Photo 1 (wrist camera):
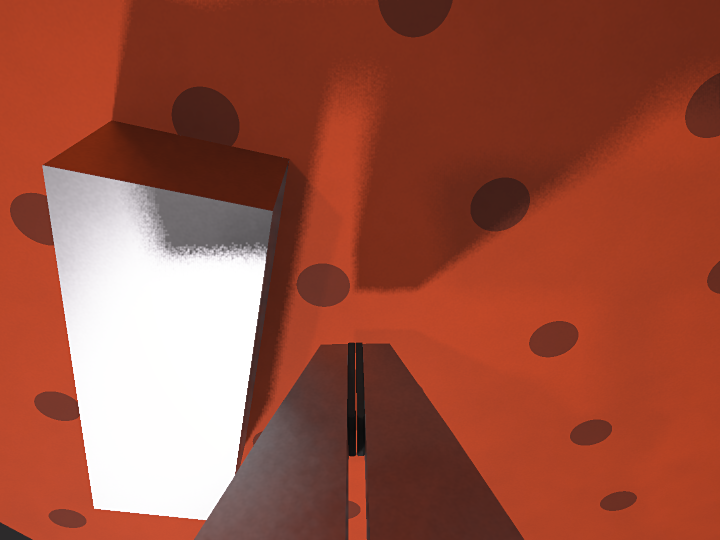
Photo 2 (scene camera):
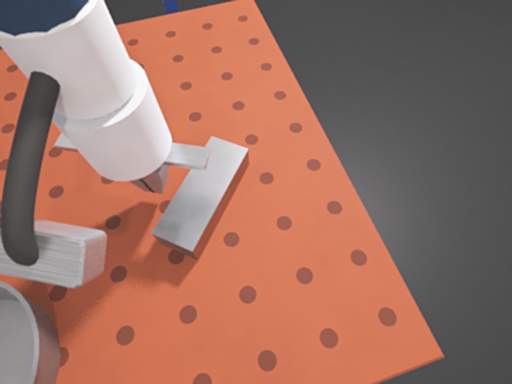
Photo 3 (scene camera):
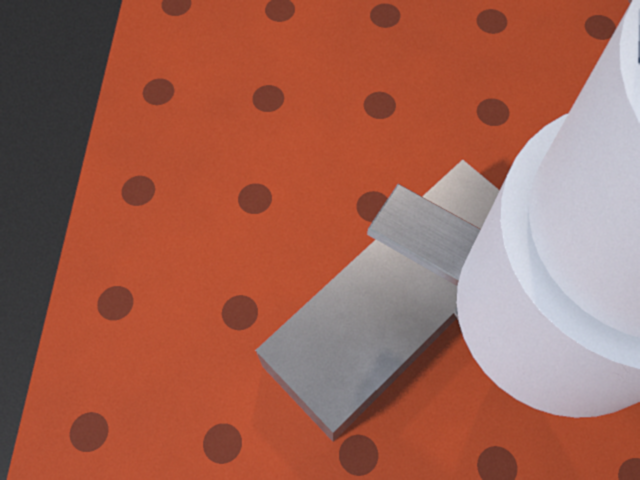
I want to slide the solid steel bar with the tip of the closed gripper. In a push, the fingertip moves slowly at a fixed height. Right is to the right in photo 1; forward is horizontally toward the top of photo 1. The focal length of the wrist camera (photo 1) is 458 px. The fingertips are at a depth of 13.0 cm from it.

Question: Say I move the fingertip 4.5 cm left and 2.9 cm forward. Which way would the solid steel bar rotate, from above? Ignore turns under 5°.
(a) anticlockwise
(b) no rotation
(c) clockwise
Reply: a

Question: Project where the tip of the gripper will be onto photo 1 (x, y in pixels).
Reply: (171, 280)

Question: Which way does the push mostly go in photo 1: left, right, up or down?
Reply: left

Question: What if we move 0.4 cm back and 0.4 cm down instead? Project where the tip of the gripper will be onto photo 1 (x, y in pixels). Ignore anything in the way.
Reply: (353, 363)

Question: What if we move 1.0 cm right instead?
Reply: (389, 360)
